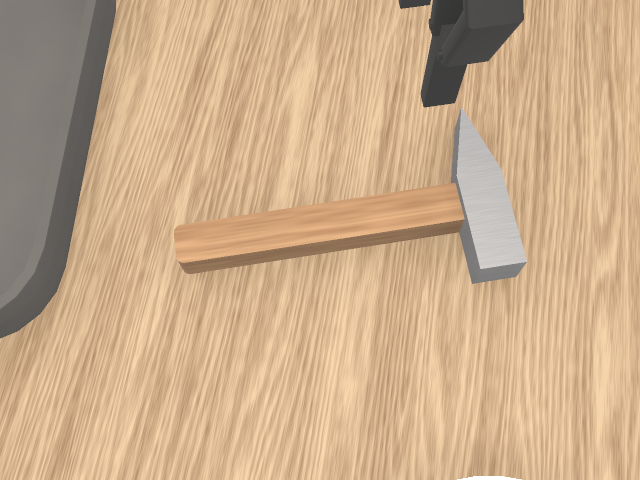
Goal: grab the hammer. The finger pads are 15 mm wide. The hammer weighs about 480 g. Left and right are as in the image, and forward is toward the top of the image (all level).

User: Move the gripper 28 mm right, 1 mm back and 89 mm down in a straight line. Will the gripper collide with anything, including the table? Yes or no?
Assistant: Yes
